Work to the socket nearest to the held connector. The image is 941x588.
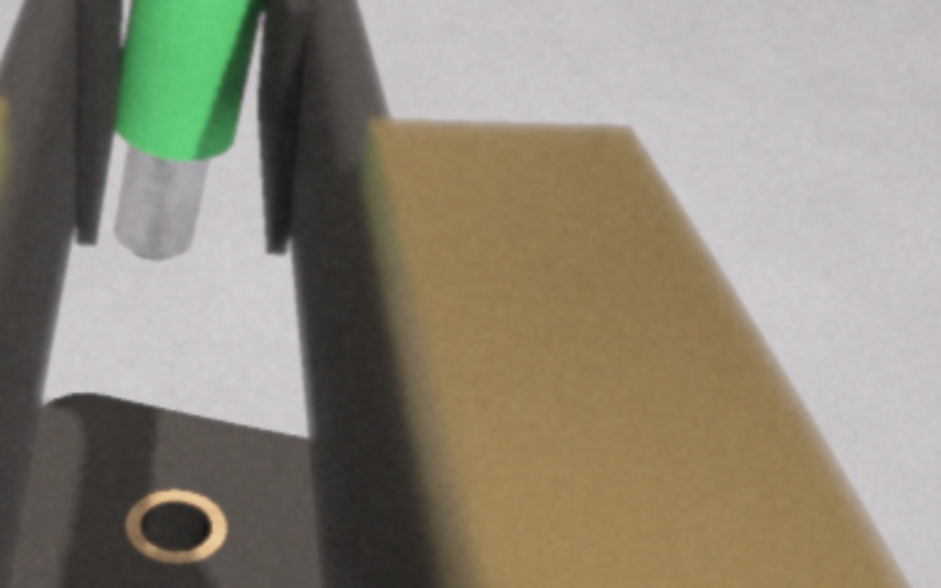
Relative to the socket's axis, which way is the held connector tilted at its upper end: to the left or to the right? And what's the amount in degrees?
7° right

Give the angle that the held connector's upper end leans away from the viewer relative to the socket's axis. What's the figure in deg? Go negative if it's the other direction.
-1

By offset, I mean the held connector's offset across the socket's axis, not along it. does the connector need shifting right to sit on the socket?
yes

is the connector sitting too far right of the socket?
no

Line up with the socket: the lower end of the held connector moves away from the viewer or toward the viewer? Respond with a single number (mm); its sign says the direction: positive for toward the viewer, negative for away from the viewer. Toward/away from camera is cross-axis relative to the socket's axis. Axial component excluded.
0

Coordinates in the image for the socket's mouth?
(176, 526)

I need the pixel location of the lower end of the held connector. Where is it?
(151, 243)

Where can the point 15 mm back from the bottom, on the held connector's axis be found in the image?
(175, 118)

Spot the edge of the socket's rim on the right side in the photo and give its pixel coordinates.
(212, 527)

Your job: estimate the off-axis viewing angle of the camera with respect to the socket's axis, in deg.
42

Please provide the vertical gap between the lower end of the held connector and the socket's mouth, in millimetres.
43

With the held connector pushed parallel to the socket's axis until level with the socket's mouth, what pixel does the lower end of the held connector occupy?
(144, 523)
